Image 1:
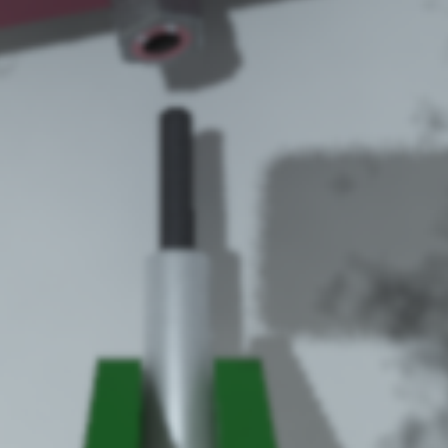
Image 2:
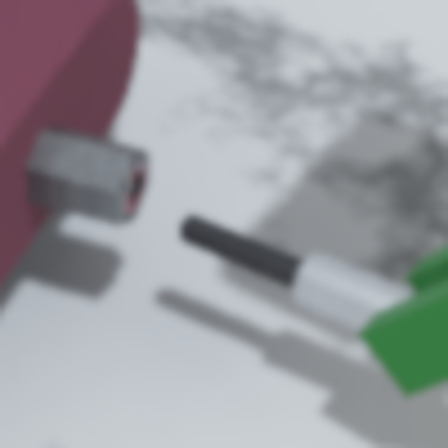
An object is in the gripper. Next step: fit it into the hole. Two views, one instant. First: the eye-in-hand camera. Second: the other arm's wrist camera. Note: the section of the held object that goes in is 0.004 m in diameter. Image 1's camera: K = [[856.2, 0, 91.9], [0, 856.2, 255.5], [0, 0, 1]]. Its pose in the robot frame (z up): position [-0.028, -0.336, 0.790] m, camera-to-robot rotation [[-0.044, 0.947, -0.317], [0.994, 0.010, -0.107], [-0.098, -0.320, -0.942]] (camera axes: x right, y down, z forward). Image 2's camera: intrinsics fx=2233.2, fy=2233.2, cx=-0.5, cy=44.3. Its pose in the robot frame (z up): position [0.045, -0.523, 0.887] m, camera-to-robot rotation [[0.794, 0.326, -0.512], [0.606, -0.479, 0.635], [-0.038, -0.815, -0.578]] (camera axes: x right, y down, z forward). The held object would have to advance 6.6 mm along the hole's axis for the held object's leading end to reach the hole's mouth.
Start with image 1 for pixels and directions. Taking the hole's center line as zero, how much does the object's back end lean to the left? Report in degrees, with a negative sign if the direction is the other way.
10.3
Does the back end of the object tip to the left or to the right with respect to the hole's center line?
Left
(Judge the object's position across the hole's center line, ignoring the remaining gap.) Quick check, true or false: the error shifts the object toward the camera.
False
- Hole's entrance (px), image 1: (161, 43)
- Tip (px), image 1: (175, 111)
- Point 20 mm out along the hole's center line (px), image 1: (196, 204)
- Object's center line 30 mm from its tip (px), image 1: (178, 369)
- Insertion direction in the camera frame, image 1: [-0.16, -0.93, 0.33]
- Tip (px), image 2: (184, 226)
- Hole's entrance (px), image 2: (136, 188)
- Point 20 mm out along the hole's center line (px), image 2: (284, 228)
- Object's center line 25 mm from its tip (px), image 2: (357, 300)
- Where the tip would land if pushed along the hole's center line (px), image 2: (137, 213)
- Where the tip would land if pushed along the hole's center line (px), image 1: (164, 63)
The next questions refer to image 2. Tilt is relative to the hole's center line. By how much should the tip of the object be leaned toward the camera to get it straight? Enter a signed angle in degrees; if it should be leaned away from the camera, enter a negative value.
7.3°
